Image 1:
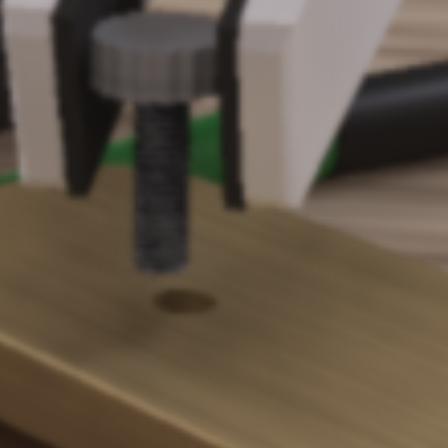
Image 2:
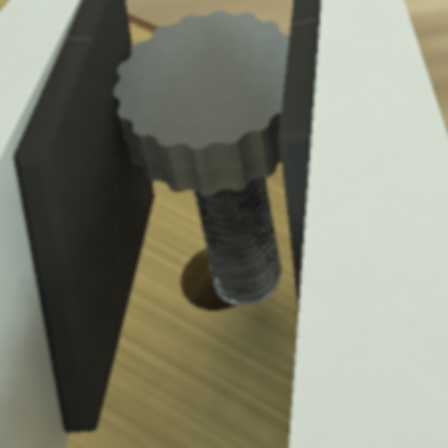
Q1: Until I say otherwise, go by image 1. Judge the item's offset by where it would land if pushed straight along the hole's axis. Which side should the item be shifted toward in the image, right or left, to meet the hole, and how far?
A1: Right, 2 mm

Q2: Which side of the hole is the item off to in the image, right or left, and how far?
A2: Left, 2 mm

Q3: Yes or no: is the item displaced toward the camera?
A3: No

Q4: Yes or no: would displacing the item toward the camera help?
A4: Yes
